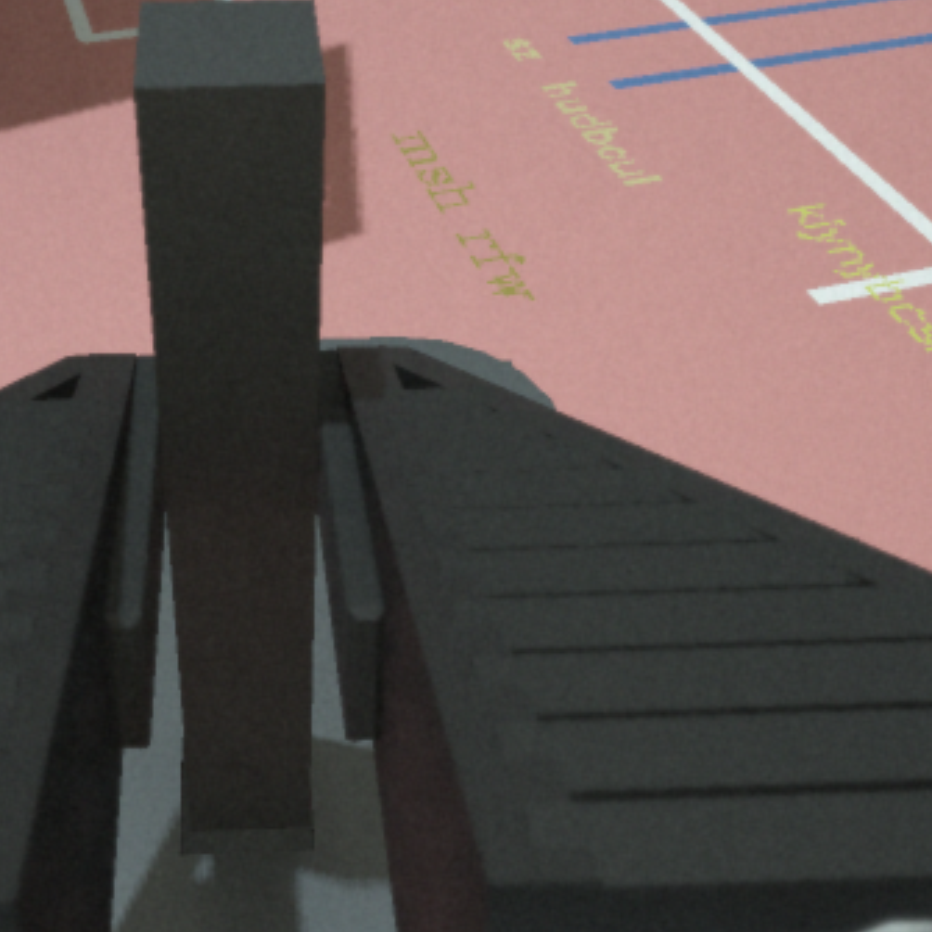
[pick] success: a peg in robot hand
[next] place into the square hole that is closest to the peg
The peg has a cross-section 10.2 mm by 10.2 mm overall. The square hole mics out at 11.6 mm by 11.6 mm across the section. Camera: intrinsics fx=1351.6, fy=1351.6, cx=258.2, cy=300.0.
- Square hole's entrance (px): (246, 791)
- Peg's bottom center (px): (248, 776)
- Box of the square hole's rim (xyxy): [180, 732, 315, 855]
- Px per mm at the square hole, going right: 11.2
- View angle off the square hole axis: 32°
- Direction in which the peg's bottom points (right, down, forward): [0.01, 0.78, 0.62]
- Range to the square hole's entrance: 12.9 cm
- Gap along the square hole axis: 1.4 mm
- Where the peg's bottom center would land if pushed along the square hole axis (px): (249, 785)
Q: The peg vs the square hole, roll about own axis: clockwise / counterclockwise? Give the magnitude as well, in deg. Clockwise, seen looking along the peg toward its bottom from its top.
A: 0°
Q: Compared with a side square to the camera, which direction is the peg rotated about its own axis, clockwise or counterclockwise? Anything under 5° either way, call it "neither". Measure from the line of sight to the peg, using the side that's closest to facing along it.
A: neither
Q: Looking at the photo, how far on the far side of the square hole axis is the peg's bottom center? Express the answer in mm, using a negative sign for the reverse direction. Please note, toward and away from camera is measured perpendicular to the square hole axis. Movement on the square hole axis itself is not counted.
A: +0.6
